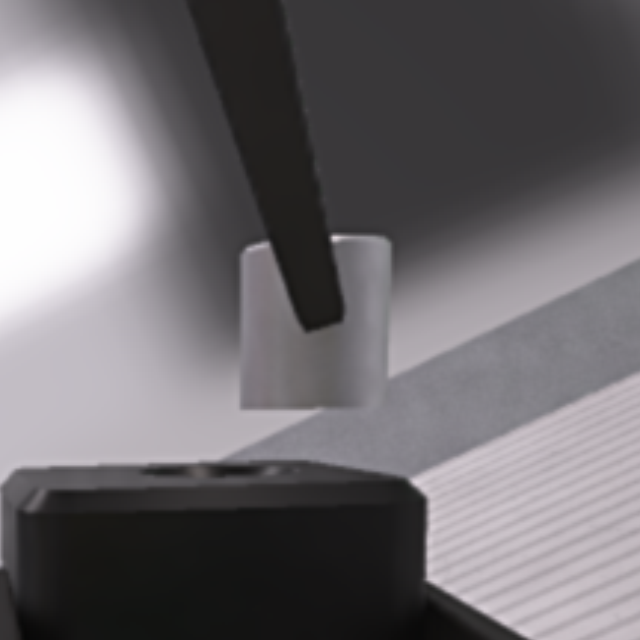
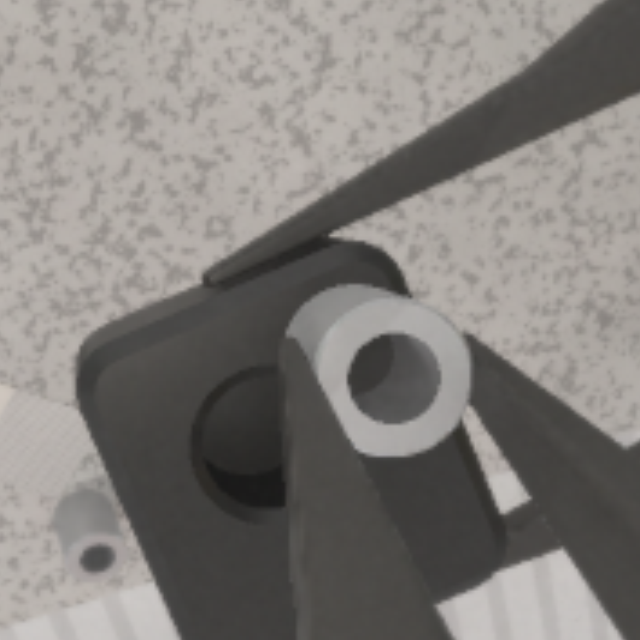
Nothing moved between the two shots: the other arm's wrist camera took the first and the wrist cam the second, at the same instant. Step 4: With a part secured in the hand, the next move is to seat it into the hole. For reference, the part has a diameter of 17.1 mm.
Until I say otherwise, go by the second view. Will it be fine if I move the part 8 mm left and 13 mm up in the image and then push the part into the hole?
Not yet. That move goes the wrong way. Shift the part 8 mm left and 13 mm down in the image. Then slide it straight in.
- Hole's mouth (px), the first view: (216, 470)
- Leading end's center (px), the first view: (312, 407)
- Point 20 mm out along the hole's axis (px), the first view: (217, 323)
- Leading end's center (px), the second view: (352, 355)
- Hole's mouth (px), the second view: (271, 445)
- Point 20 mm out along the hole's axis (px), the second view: (300, 480)
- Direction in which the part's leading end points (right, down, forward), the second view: [0.00, -0.10, 0.99]
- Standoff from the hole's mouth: 8 mm
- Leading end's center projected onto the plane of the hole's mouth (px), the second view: (338, 346)
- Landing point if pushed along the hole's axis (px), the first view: (310, 475)

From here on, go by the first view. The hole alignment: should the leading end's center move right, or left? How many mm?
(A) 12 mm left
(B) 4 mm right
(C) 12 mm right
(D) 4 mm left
A
